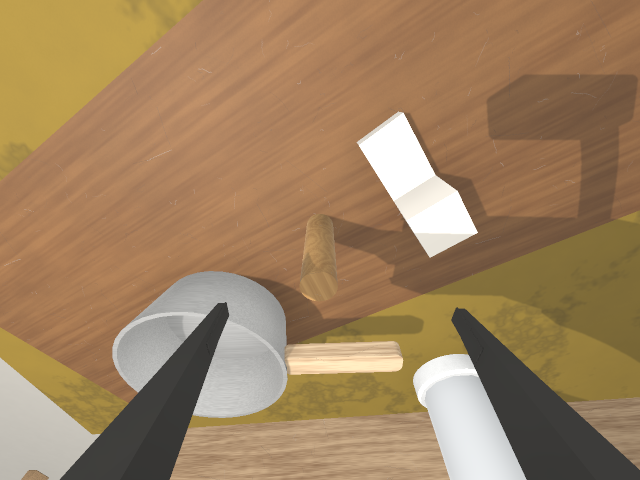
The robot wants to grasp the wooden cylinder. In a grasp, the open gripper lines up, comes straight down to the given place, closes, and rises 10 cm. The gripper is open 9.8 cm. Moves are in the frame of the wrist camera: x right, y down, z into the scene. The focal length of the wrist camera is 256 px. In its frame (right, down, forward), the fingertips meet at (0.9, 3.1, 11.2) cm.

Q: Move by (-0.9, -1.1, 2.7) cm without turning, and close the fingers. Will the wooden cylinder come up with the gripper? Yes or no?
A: No

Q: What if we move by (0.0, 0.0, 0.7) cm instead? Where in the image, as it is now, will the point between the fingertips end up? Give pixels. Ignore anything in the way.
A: (339, 306)

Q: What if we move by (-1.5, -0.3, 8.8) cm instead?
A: (312, 275)

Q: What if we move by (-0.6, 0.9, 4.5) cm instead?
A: (325, 305)

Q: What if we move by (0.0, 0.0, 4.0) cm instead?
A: (335, 292)

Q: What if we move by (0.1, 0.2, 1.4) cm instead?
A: (341, 306)

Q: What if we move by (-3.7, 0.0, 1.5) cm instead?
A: (263, 302)

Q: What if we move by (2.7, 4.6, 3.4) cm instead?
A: (384, 375)

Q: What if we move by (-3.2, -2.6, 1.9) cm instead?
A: (275, 250)
